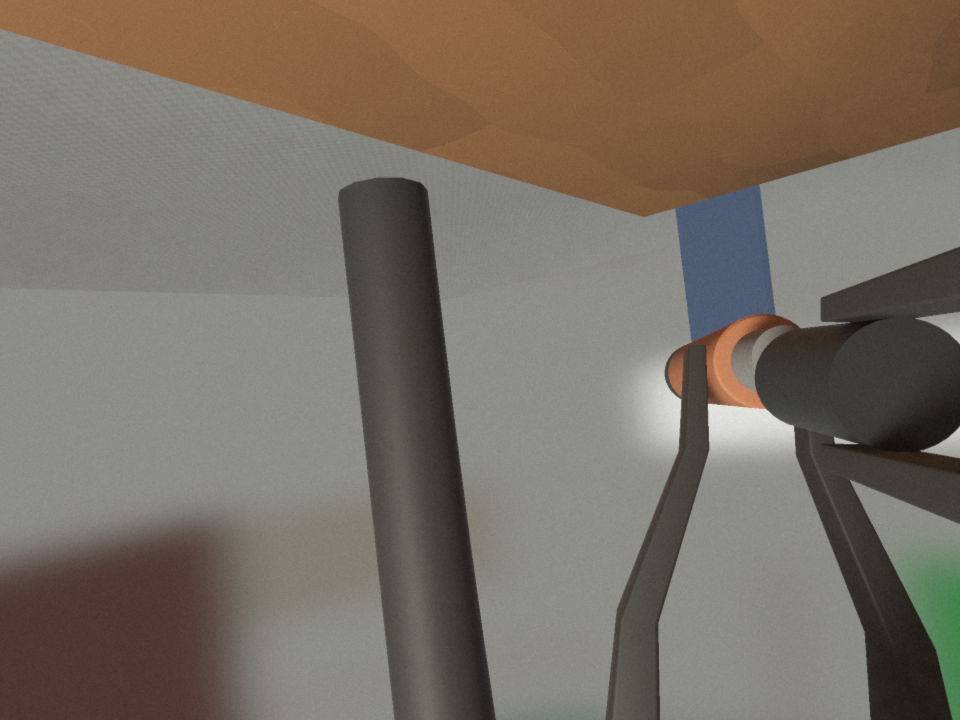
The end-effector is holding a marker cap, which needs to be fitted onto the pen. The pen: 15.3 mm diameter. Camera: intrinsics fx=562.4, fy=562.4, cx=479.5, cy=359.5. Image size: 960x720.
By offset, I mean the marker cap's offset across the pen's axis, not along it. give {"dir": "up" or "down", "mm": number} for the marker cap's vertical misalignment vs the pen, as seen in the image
{"dir": "down", "mm": 4.6}
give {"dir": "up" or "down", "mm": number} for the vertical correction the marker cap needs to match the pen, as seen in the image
{"dir": "up", "mm": 4.6}
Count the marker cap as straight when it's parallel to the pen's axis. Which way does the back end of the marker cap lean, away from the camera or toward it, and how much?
Away from the camera, 4 degrees.
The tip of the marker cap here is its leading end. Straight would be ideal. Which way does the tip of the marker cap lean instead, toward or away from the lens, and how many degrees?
Toward the lens, 4°
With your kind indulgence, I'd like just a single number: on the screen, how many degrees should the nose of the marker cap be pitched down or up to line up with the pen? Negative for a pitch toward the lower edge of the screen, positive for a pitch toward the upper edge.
-4°
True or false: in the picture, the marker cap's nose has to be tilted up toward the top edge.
False
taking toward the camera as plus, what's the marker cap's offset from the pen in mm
+0.7 mm
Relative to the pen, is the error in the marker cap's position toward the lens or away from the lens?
Toward the lens
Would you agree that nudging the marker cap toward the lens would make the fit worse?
Yes
